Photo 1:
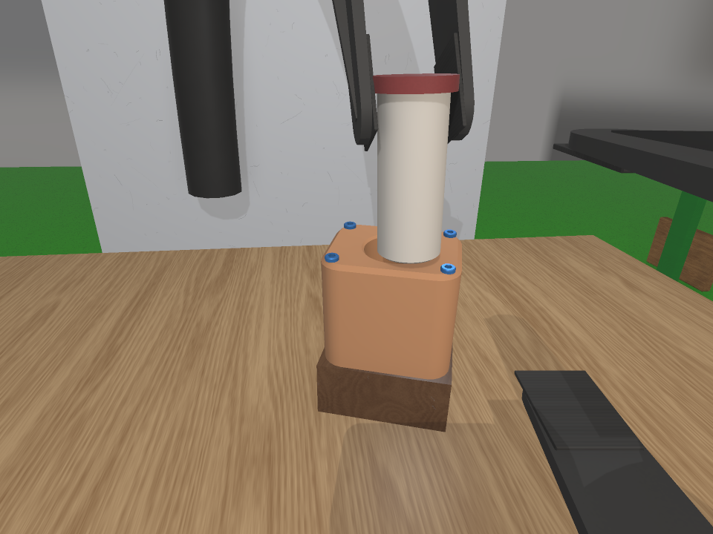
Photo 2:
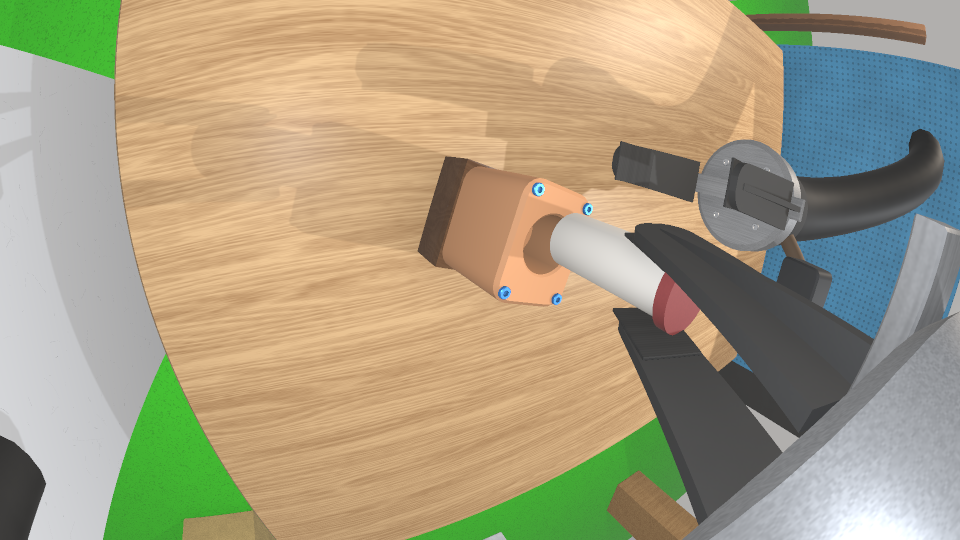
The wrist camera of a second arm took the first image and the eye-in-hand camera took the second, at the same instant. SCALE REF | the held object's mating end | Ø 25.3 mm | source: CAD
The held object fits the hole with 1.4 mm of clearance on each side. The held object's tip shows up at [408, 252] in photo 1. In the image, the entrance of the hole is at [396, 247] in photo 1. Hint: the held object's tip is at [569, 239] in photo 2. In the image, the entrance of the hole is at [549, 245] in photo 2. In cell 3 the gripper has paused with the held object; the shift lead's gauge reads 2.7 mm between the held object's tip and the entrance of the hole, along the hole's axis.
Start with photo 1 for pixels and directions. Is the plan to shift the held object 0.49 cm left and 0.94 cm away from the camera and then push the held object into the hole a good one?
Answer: Not yet. Tilt the held object's rear end 3 deg towards the camera, pivoting on its tip. Then make that move, and slide it straight in.
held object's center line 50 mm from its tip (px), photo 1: [412, 123]
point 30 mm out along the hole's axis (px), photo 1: [400, 178]
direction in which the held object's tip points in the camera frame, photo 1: [0.02, 0.91, 0.42]
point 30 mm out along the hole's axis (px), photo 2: [598, 267]
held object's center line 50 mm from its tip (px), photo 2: [655, 279]
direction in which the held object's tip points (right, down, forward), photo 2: [-0.46, -0.35, 0.81]
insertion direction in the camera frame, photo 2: [-0.52, -0.33, 0.79]
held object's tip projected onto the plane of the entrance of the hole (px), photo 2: [565, 237]
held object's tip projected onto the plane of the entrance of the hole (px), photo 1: [408, 258]
